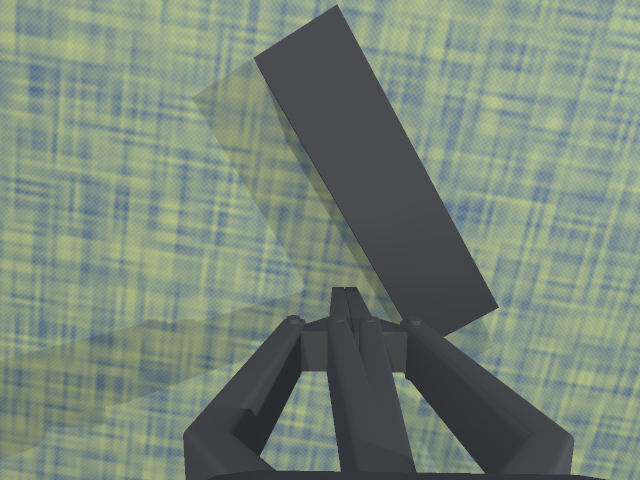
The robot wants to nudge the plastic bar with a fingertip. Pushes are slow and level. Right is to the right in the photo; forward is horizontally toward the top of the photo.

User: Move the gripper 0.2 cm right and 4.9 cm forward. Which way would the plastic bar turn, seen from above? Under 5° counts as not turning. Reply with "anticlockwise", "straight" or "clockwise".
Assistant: straight

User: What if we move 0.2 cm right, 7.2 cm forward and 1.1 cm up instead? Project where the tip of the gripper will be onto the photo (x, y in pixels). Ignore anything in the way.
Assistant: (352, 143)
